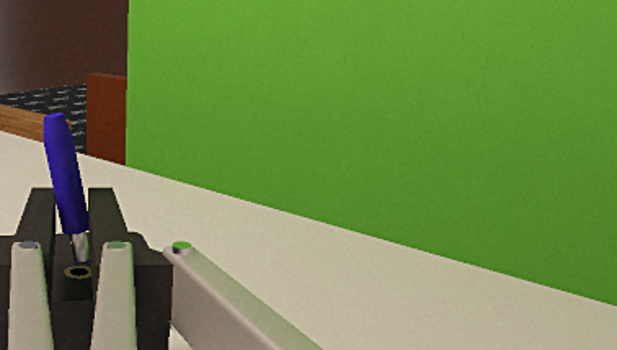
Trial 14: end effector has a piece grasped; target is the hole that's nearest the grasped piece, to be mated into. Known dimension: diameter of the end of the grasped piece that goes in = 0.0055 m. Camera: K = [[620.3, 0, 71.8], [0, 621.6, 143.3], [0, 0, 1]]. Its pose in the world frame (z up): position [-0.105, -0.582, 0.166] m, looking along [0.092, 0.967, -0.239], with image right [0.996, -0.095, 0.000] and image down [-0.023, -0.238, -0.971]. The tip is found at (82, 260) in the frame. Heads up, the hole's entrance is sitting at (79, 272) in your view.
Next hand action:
Swing the piece's tail end 11 degrees to the right, pivoting on its tip. Shift the piece 1 mm to the left and 2 mm away from the viewer. Then slide it straight in.

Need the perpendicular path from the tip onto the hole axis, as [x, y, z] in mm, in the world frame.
[-1.0, 2.3, 0.0]

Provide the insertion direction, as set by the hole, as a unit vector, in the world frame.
[0.00, 0.00, -1.00]

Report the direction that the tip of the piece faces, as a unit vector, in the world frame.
[0.19, -0.02, -0.98]

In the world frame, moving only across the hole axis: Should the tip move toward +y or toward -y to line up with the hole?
+y

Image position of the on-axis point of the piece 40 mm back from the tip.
(58, 141)

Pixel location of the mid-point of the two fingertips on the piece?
(72, 207)

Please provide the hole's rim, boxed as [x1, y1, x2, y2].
[69, 267, 88, 276]

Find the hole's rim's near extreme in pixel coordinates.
(79, 276)

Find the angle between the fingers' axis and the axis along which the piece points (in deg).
89 degrees

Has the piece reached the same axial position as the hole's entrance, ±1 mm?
no

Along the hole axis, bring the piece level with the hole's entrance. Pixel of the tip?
(82, 274)
